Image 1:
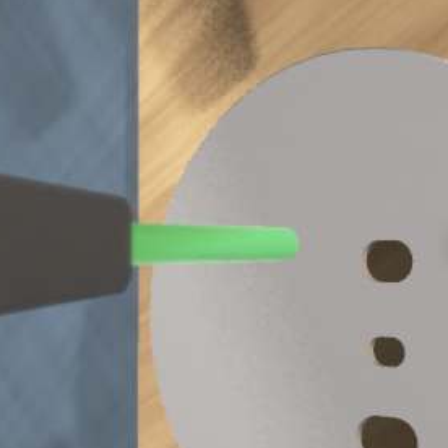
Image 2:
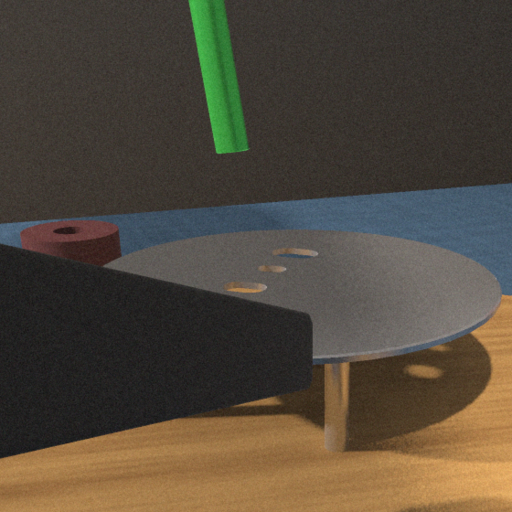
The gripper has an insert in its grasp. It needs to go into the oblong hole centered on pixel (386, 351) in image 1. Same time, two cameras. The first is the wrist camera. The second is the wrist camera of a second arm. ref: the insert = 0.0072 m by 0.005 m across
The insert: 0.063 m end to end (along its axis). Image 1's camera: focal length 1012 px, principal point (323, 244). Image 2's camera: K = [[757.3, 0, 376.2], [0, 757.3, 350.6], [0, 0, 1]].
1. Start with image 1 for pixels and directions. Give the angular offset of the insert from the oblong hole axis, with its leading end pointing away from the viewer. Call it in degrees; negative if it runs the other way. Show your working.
Leading end at (278, 244)
30 mm back along its center line: (159, 244)
If it were straight, that would be at (133, 243)
The difference has a component of 24.5 px toward the viewer
At about 5.79 px/mm, that's 24.5 / 5.79 = 4.2 mm
Its back end leans asin(4.2 / 30) = 8° that way, so its leading end points away from the viewer
=> 8
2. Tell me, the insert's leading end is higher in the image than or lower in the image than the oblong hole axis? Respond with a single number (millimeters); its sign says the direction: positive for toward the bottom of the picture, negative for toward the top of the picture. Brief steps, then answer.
Leading end at (278, 244), oblong hole at (386, 351)
Gap along the axis ≈ 31.1 mm
Pushed straight in, it lands at (386, 244)
Its miss has a component of 106.9 px toward the top of the picture
Scale that way ≈ 5.71 px/mm
Offset = 106.9 / 5.71 = 18.7 mm
=> -18.7
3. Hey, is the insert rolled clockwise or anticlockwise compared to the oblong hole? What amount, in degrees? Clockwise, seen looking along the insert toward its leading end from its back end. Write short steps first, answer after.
Across its leading end, its midline runs from (278, 260) to (278, 227)
Matched to the oblong hole, that would run from (278, 260) to (278, 227)
So it's rolled about 0°
=> 0 degrees
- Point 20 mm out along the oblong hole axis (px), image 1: (321, 362)
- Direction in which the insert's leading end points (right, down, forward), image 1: [0.45, 0.00, 0.89]
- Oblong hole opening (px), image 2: (271, 268)
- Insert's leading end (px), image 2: (232, 151)
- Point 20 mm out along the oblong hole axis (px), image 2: (268, 188)
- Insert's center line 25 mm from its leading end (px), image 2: (210, 24)
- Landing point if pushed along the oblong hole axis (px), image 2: (239, 290)
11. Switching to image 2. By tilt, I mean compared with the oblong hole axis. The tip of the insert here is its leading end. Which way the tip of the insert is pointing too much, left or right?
It points too much to the right.
